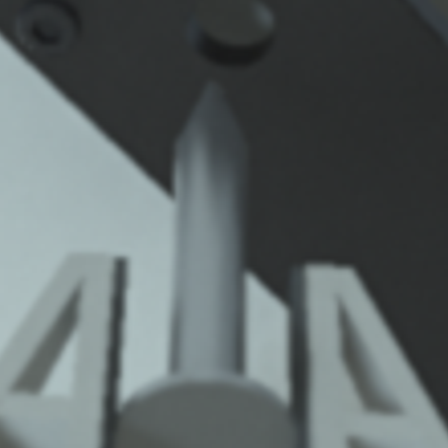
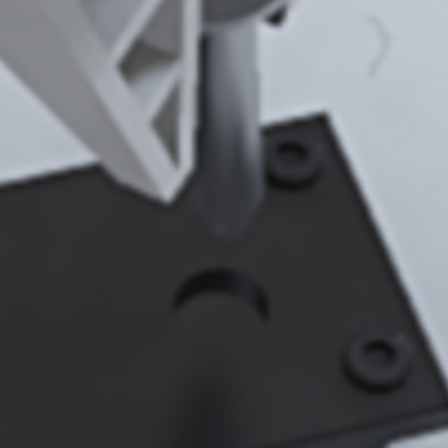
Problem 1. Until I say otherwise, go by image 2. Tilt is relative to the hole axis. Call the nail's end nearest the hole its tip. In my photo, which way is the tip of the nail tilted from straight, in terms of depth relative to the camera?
Away from the camera
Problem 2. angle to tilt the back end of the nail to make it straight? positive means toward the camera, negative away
-7°
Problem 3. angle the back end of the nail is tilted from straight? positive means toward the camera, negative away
+7°
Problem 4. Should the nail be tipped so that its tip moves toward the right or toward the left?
Its tip should move toward the left.
